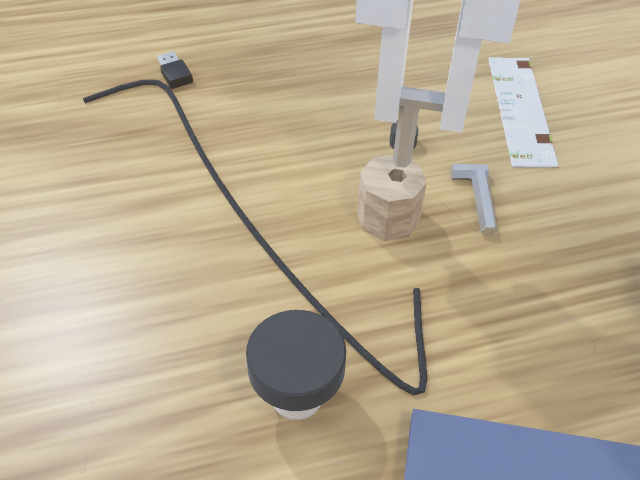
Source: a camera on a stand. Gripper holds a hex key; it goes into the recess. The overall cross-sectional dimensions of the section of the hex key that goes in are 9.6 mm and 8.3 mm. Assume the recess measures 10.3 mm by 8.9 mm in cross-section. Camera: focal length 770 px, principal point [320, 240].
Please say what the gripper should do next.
Swing the hex key's back end 3° away from the camera, pivoting on its tip. Move the hex key 1.3 mm left. Then guide it straight in.
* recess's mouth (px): [397, 175]
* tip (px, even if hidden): [401, 162]
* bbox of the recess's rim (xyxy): [388, 168, 406, 181]
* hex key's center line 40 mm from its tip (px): [409, 105]
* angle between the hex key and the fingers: 3°
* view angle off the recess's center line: 45°
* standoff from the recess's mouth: 10.1 mm
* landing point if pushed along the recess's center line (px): [399, 175]
